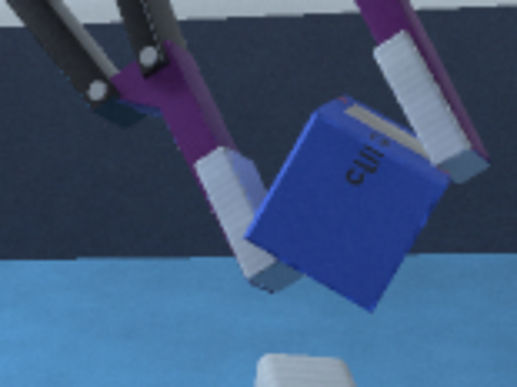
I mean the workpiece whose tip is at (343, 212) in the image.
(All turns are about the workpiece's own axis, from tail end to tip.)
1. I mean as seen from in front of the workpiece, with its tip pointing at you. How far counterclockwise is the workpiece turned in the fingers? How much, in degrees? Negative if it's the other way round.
28.1
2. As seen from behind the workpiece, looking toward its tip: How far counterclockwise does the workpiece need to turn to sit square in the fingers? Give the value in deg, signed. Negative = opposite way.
28.1
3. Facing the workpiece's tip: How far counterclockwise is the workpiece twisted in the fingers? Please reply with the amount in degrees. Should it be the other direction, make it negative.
28.1
